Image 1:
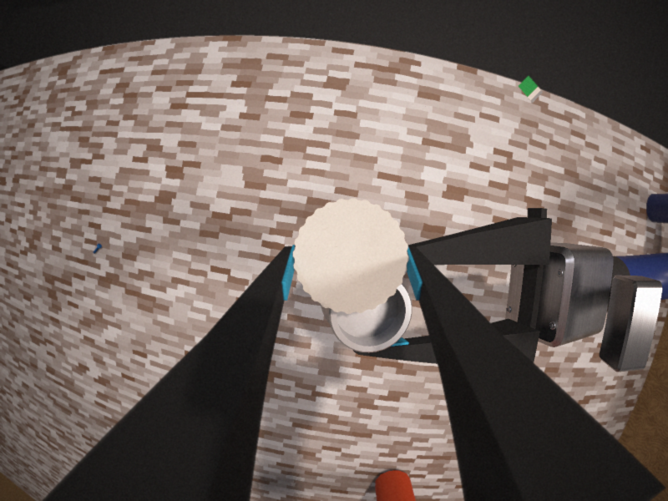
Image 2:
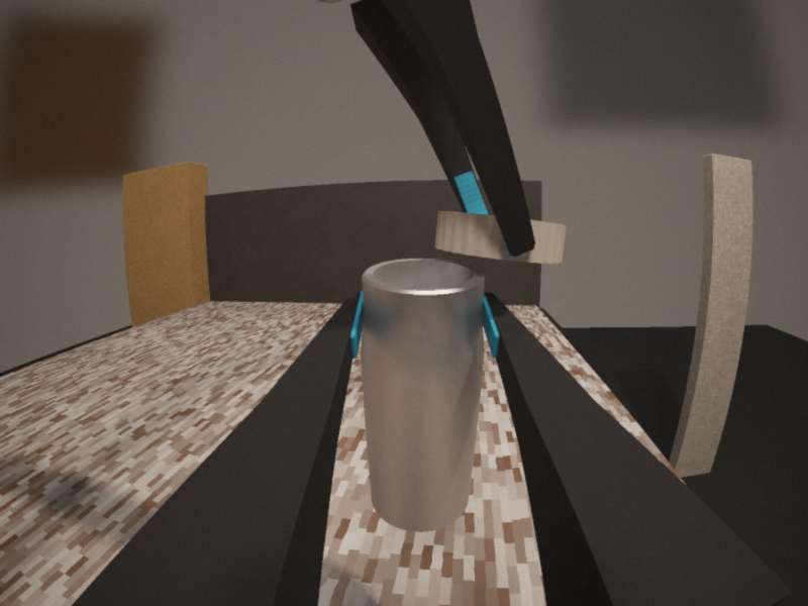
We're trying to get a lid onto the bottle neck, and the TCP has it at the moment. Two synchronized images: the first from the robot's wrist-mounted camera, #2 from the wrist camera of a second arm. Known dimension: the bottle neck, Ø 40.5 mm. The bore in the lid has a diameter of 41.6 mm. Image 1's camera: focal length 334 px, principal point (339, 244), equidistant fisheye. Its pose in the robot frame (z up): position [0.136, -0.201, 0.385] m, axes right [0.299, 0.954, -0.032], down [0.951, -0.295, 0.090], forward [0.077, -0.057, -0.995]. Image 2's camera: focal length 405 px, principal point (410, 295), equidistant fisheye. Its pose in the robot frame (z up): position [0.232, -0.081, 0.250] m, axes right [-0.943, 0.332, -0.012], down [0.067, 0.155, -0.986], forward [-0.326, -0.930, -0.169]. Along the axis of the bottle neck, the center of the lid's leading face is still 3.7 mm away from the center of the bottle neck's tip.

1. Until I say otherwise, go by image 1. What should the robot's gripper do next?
Tilt the lid's rear end 7 deg right and 5 deg down in the image, pivoting on its leading end. Move the lid 11.2 mm right and 28.1 mm down in the image. Then push it straight on.
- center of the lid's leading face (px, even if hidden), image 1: (350, 255)
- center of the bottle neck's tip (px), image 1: (372, 313)
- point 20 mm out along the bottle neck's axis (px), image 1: (383, 327)
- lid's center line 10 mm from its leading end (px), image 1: (350, 256)
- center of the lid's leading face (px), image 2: (498, 253)
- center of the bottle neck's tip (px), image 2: (423, 272)
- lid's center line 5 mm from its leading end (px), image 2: (500, 239)
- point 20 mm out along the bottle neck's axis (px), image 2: (423, 212)
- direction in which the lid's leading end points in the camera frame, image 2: [-0.08, 0.98, 0.20]
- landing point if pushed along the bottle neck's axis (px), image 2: (497, 263)
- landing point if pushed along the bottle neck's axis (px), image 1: (348, 254)

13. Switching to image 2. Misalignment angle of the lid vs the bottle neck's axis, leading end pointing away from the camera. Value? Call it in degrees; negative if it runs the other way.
-8

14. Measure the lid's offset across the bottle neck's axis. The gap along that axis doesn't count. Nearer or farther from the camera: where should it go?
nearer

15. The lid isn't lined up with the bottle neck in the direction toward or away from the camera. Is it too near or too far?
Too far
